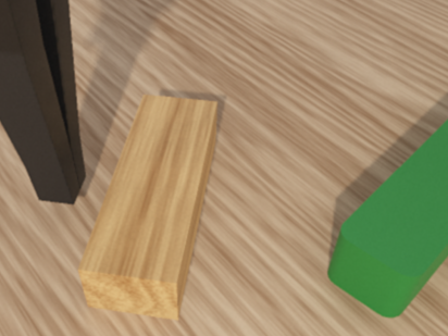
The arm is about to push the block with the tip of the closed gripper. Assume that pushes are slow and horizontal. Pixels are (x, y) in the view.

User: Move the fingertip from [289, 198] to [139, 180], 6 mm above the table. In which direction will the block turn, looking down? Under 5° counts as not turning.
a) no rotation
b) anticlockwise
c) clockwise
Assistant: b
